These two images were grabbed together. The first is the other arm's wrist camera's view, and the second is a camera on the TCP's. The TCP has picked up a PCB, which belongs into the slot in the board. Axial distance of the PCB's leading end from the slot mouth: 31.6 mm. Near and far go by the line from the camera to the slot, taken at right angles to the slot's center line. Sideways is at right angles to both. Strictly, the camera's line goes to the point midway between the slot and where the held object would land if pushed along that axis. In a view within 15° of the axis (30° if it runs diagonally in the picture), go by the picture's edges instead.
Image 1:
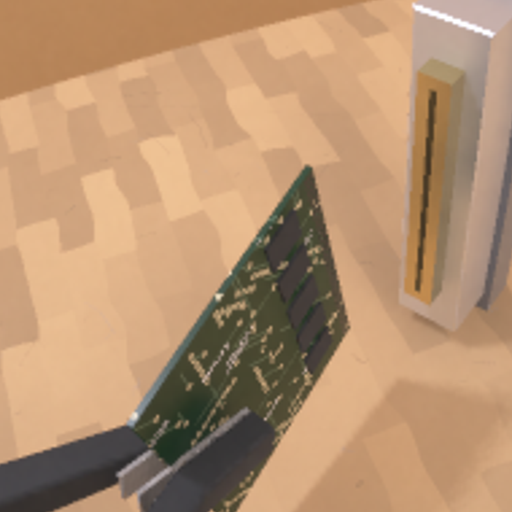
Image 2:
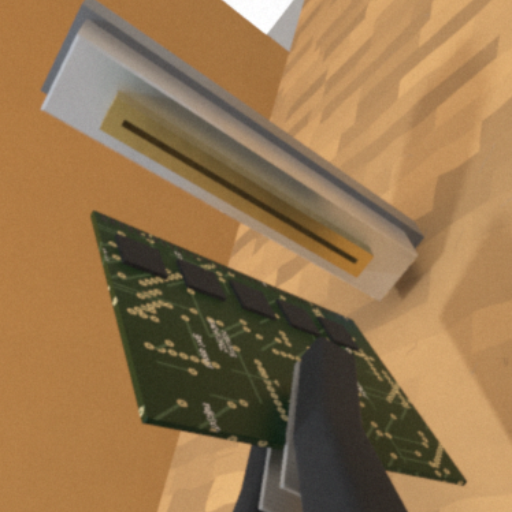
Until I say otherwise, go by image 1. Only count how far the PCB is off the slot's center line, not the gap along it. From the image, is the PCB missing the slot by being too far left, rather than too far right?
Yes
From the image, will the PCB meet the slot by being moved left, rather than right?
No
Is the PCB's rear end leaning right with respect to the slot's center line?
Yes
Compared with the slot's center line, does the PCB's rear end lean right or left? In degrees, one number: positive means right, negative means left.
9
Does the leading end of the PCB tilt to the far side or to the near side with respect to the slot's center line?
Near side
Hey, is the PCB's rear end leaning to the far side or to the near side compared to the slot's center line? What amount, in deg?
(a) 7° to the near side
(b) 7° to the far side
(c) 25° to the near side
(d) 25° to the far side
b
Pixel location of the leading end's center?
[331, 258]
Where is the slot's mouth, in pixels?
[424, 202]
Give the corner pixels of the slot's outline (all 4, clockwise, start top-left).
[429, 93], [436, 96], [420, 290], [415, 287]
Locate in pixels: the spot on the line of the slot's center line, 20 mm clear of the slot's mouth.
[385, 247]
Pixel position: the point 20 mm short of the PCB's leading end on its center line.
[292, 318]
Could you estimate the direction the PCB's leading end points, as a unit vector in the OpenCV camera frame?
[0.49, -0.76, 0.42]
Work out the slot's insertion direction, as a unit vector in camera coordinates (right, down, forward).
[0.58, -0.61, 0.54]
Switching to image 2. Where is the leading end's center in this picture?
[243, 275]
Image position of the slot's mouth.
[254, 200]
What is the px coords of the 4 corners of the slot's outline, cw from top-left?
[129, 122], [355, 257], [351, 262], [125, 128]
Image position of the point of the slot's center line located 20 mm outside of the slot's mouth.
[260, 230]
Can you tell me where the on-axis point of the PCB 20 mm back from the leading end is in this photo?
[265, 317]
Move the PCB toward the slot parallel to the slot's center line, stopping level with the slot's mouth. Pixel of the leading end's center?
[236, 224]
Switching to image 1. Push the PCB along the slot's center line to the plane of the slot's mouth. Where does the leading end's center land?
[396, 188]
